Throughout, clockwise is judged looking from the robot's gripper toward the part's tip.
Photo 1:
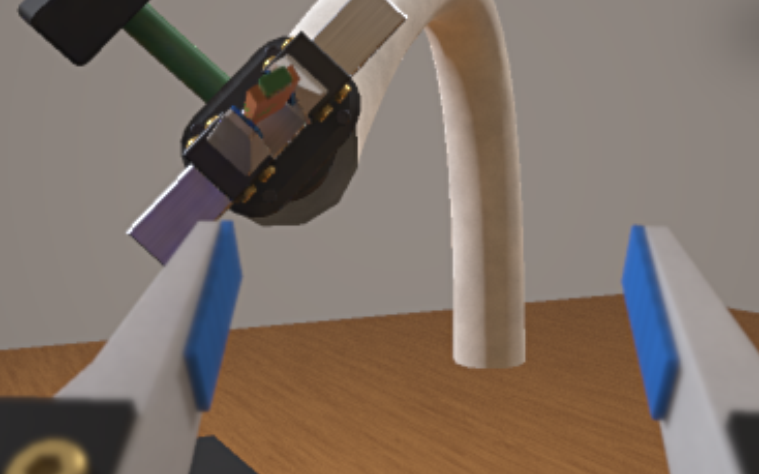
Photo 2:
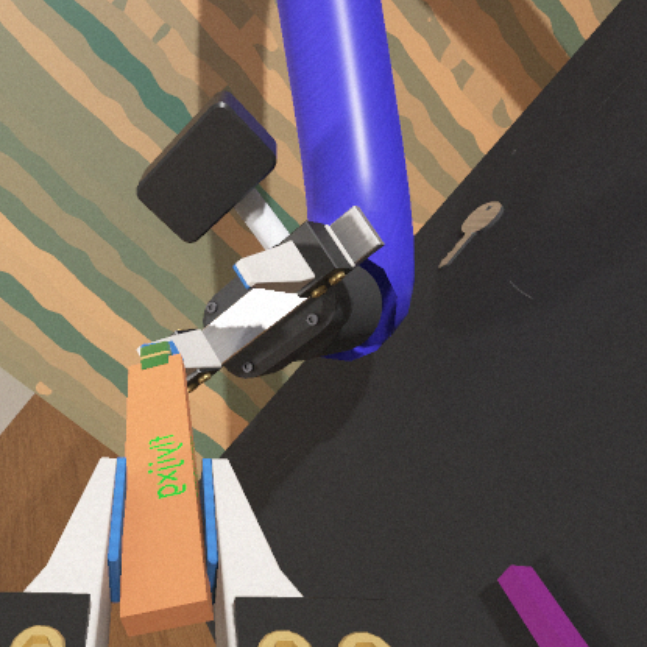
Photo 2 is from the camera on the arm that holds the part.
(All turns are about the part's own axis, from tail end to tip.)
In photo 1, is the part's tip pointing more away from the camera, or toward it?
Toward
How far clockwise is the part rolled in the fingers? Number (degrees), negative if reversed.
-16
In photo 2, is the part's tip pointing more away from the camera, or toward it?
Away
